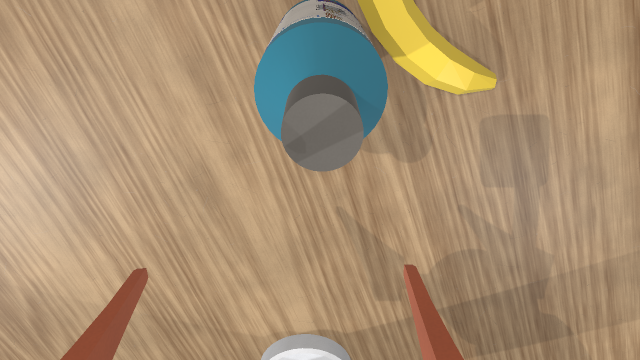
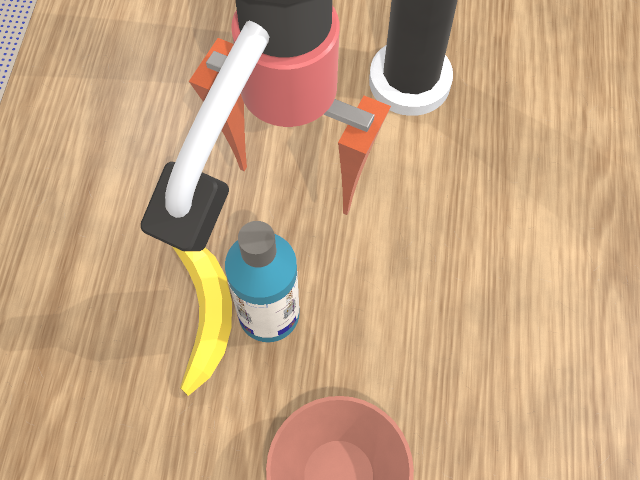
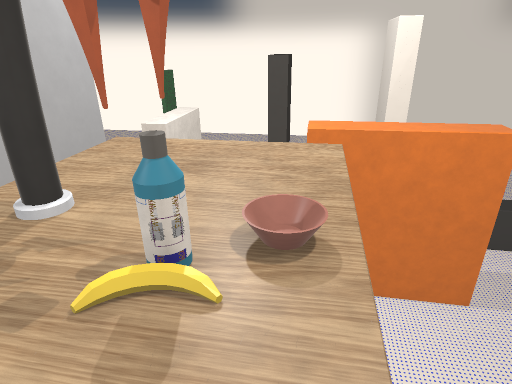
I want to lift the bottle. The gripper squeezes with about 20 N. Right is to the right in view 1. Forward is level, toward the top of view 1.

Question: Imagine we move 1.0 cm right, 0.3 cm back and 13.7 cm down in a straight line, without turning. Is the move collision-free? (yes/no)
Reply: yes
